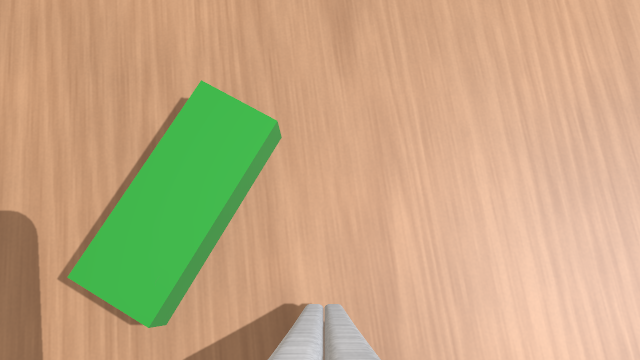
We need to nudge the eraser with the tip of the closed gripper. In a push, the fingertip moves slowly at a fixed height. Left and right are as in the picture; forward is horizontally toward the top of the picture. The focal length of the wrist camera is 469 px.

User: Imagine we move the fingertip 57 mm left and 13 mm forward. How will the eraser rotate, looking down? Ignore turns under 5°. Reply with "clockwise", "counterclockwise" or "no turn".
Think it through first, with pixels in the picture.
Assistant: The push goes from (323, 320) to (91, 263).
In the picture, it goes mostly left.
The center of mass is at (184, 201).
The push's line passes below the center of mass.
Pushing left, below the center of mass, turns it clockwise.
Answer: clockwise

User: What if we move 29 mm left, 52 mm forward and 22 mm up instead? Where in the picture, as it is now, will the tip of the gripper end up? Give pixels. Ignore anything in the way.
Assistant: (193, 79)
